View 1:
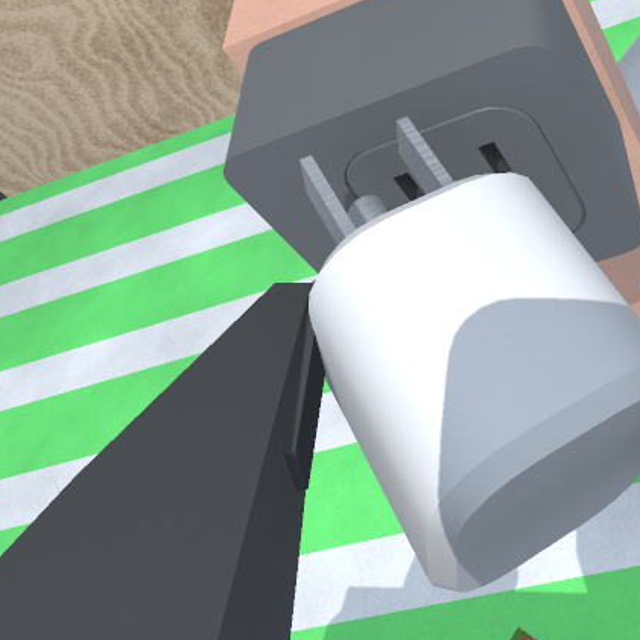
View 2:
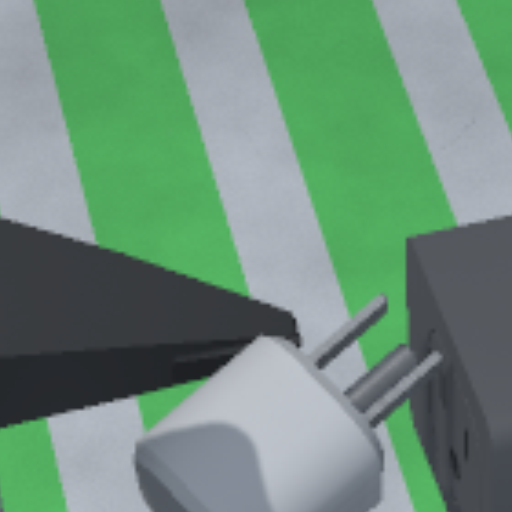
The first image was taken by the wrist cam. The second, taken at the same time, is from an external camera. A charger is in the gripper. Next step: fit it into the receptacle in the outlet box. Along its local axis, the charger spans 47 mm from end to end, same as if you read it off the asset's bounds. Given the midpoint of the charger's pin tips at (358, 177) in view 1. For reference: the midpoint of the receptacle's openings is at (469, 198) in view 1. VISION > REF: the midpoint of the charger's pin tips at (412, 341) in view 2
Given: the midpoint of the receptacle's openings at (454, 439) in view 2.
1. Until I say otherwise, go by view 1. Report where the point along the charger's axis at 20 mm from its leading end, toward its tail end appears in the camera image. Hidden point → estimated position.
(433, 295)
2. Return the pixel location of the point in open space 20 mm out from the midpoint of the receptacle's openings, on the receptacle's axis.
(476, 318)
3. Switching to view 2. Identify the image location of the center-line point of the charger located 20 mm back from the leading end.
(318, 422)
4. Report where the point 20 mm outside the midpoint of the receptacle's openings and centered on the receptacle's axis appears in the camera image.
(333, 466)
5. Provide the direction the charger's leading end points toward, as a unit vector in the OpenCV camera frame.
[0.74, -0.64, 0.19]
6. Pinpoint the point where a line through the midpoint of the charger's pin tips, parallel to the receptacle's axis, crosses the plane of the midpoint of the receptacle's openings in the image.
(437, 335)
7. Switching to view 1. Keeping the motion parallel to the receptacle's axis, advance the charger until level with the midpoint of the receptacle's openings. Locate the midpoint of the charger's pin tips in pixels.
(360, 155)
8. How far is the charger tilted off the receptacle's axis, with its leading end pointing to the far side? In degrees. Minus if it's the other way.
-4.0
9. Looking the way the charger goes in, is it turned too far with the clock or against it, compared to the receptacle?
With it
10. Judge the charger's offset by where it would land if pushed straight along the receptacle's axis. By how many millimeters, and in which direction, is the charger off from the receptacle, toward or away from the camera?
8.7 mm toward the camera
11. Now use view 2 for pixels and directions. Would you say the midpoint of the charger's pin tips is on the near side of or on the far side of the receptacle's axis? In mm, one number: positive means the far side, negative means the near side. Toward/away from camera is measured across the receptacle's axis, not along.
-4.4
